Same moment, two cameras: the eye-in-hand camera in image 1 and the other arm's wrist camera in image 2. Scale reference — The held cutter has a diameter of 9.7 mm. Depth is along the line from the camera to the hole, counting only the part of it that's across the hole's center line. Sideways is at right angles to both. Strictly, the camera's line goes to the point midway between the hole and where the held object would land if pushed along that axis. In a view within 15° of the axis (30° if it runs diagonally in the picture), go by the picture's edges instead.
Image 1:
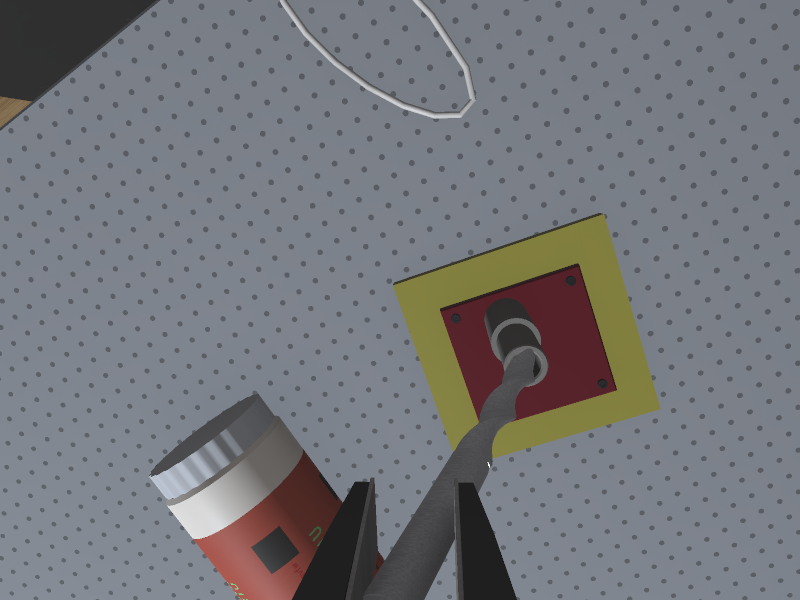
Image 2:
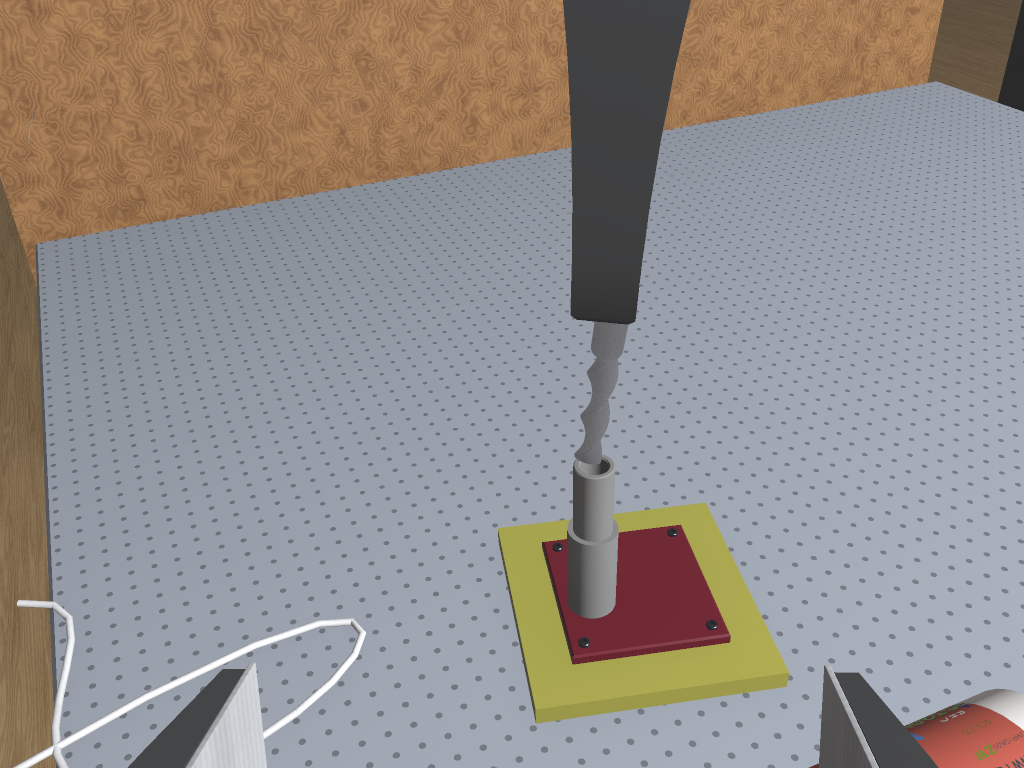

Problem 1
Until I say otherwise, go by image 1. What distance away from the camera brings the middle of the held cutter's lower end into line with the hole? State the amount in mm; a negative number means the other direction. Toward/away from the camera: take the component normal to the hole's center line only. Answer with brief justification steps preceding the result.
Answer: Image 1: leading end at (528, 361), hole at (526, 366)
Image 2: leading end at (587, 458), hole at (594, 465)
Let g be the gap along the axis, d the offset away from image 1's camera, and s the offset to the right in image 1
s ≈ 1.1 mm
In image 1 it looks -1.2 mm out along the axis: 0.33 g + 0.94 d - 0.01 s = -1.2
In image 2 it looks 2.3 mm out along the axis: 0.79 g + 0.2 d + 0.58 s = 2.3
Solving: g = 2.7 mm, d = -2.2 mm
Answer: 2.2
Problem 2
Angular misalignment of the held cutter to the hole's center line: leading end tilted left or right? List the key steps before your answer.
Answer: Leading end at (528, 361)
50 mm back along its center line: (484, 438)
If it were straight, that would be at (555, 422)
The difference has a component of 71.9 px left
At about 3.97 px/mm, that's 71.9 / 3.97 = 18.1 mm
Its tail end leans asin(18.1 / 50) = 21° that way, so its leading end points right
Answer: Right
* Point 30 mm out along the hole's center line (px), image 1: (540, 398)
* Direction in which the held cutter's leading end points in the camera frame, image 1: [0.40, -0.31, 0.86]
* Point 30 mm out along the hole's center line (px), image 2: (595, 393)
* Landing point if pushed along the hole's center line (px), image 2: (587, 464)
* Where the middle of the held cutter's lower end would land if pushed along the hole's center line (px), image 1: (526, 359)
